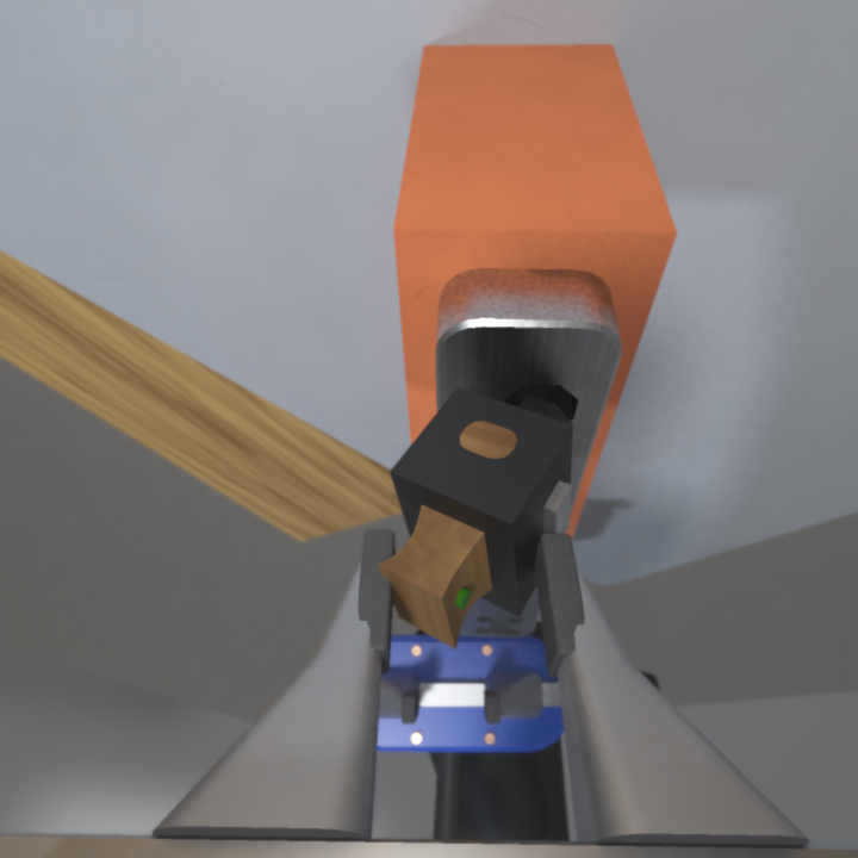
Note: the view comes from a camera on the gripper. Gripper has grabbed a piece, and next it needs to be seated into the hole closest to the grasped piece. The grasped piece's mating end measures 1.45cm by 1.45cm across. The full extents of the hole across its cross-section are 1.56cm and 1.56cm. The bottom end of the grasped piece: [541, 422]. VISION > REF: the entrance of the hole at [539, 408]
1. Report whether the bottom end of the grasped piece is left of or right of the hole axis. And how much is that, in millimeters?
Right, 0.1 mm

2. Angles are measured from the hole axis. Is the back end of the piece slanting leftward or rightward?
It slants leftward.

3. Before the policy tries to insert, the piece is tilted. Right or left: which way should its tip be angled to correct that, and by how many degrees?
Left, 29 degrees

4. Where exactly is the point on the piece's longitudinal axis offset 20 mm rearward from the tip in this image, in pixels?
[496, 490]

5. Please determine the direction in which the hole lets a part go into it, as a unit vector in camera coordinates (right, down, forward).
[0.06, -0.78, 0.62]

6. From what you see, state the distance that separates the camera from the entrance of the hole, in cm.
13.1 cm

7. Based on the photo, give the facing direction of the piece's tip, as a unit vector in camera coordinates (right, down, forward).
[0.54, -0.67, 0.51]

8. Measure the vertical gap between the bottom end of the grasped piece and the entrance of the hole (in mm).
3.7 mm

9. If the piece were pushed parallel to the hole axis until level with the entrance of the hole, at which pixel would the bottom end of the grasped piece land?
[540, 409]

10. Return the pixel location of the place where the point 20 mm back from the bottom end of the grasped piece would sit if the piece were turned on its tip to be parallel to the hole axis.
[547, 503]
